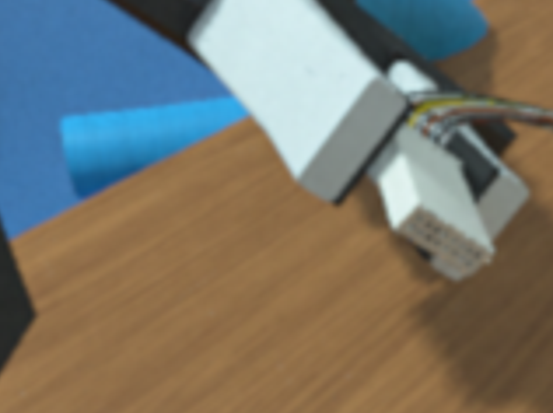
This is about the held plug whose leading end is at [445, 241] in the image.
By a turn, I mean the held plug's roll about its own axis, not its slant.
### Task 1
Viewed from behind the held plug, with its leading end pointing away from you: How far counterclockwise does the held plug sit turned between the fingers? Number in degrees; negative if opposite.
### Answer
0
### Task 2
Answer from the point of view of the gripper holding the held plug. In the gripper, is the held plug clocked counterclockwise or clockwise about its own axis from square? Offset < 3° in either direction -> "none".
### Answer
none
